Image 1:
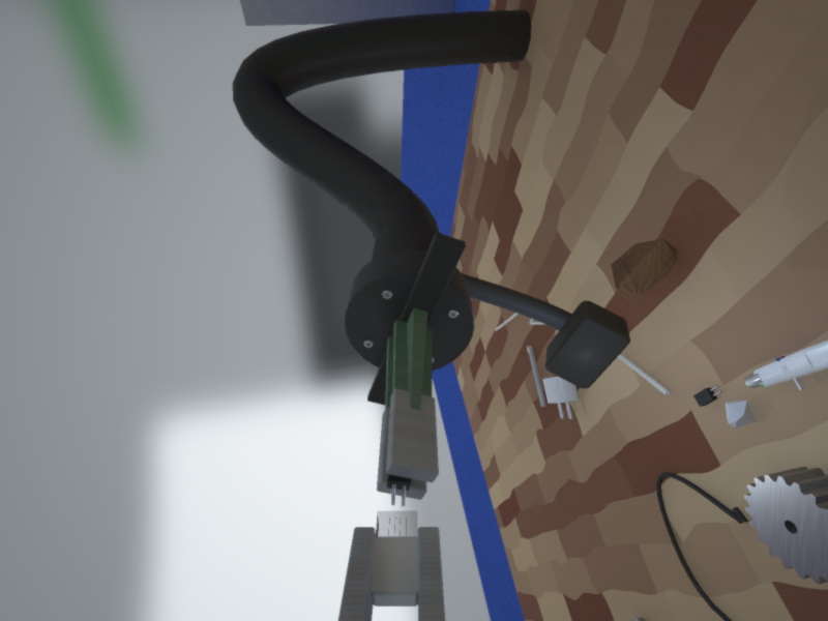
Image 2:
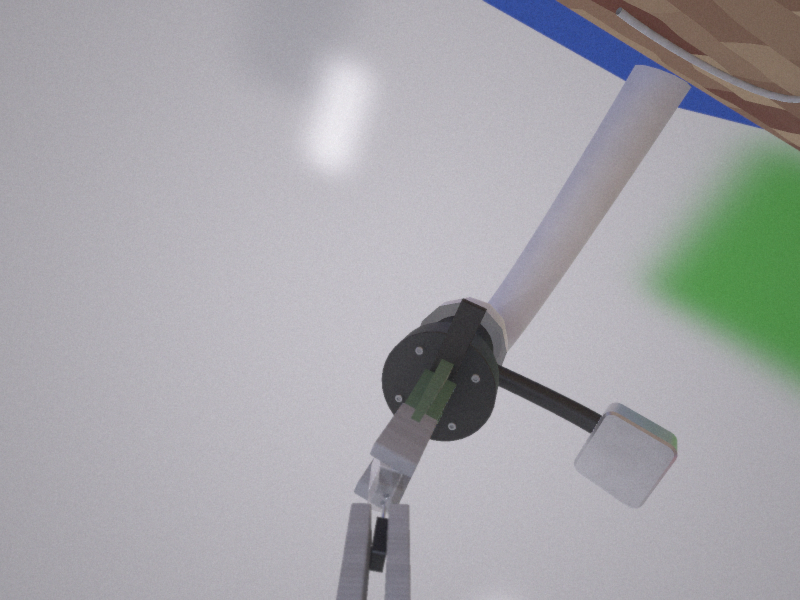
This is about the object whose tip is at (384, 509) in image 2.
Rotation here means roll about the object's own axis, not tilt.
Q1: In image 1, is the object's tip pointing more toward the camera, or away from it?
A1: toward
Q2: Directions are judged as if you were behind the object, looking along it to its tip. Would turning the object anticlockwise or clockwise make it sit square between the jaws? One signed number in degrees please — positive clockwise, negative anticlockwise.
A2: -8
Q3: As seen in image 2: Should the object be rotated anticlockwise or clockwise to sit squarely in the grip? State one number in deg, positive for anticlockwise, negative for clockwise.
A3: +8
